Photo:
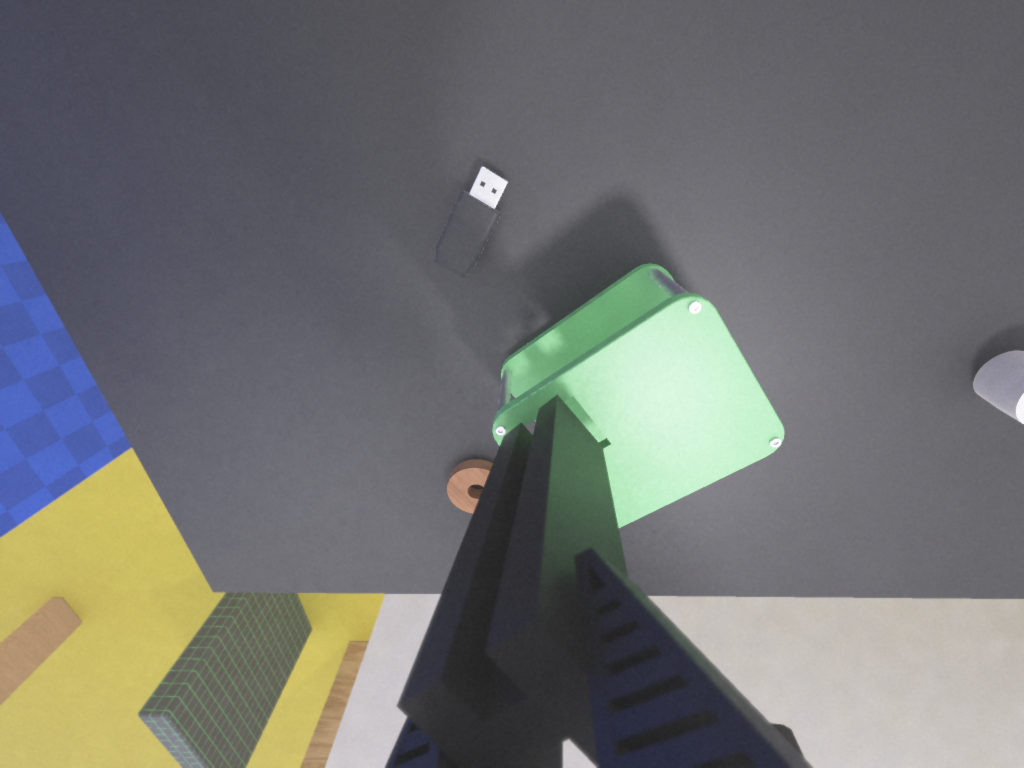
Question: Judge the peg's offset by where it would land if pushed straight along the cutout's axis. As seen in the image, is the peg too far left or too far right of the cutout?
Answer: Too far left

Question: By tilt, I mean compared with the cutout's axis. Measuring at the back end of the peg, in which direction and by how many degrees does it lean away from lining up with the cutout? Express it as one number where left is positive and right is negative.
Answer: +3°

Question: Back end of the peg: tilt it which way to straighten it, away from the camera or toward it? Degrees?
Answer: Away from the camera, 13°

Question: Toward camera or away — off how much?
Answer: 2 mm toward the camera.

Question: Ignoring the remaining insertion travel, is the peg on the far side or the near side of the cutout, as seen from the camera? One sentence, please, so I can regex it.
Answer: It is on the near side.

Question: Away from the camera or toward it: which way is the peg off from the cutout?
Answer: toward

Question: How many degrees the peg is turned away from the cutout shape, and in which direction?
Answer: 4° counterclockwise

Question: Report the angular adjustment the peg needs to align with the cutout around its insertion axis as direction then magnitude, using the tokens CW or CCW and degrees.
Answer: CW 4

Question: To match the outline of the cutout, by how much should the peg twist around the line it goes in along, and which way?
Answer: Clockwise, 4°.
